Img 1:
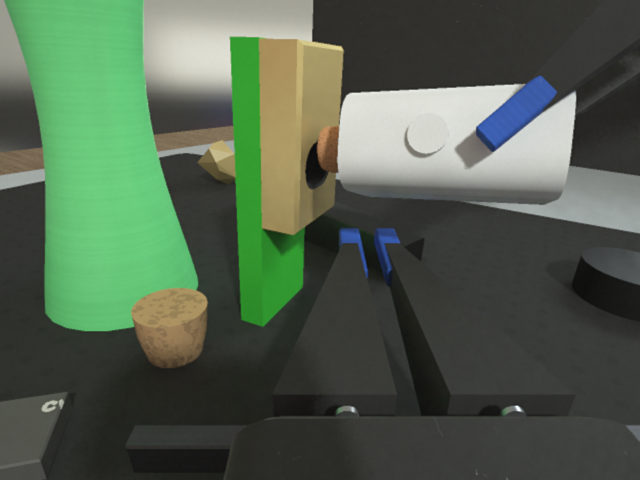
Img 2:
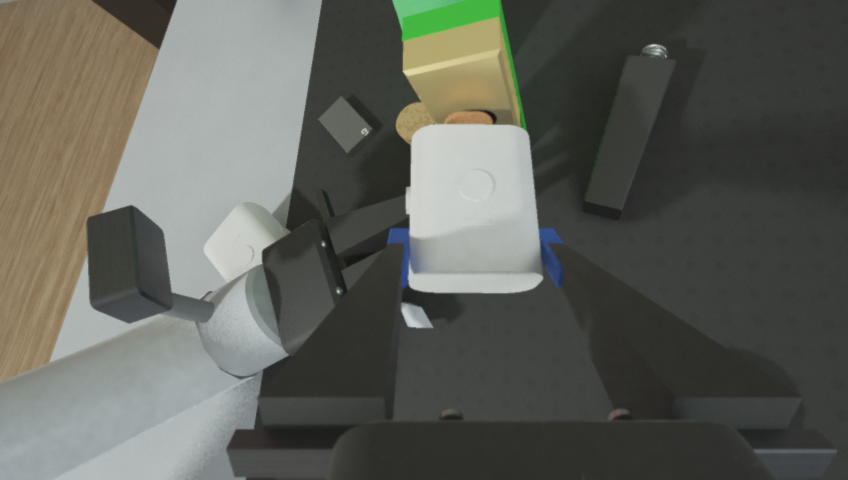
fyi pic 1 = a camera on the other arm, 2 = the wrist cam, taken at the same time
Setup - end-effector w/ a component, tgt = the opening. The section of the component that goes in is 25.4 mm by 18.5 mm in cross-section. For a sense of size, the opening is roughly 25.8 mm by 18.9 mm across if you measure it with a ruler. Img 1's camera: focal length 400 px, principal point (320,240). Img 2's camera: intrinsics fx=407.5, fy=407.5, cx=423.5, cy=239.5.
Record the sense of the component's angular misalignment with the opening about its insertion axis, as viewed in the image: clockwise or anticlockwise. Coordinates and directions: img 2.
clockwise

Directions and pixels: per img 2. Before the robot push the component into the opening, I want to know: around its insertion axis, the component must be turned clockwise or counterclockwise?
Counterclockwise

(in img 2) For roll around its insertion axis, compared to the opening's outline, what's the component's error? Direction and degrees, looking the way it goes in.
Clockwise 19.2°

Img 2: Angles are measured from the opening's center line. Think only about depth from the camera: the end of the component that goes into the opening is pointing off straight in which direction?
Away from the camera

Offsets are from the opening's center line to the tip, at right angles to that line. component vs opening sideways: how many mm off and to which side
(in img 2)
1.6 mm, left

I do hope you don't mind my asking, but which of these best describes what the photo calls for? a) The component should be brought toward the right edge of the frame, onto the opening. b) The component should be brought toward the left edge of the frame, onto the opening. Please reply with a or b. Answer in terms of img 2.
a

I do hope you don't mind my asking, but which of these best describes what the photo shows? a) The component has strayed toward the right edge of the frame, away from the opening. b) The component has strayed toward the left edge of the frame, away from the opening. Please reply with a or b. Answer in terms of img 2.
b

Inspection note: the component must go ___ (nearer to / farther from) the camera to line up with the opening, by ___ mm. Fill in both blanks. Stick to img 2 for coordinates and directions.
Farther from, 6.6 mm

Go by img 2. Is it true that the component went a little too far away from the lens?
No
